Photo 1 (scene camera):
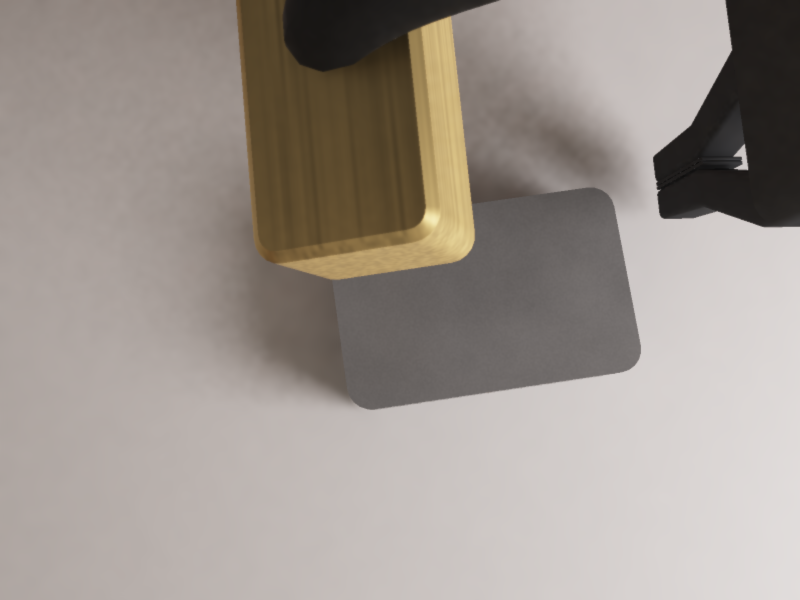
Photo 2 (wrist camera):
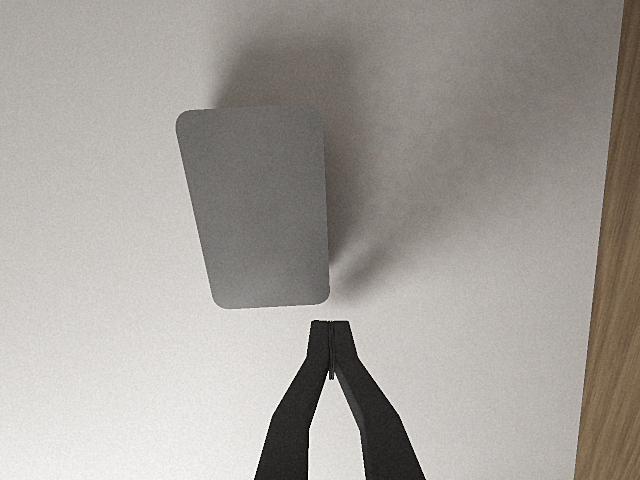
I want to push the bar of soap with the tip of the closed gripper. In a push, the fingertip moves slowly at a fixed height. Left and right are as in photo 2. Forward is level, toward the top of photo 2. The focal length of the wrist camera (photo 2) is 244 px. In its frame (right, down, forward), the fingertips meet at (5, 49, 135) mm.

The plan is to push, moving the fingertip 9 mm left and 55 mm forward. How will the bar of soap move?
It slides, and turns counterclockwise by about 15° (seen from above).

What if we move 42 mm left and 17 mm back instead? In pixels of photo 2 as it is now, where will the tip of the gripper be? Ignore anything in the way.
(256, 354)

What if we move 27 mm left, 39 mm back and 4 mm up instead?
(284, 387)
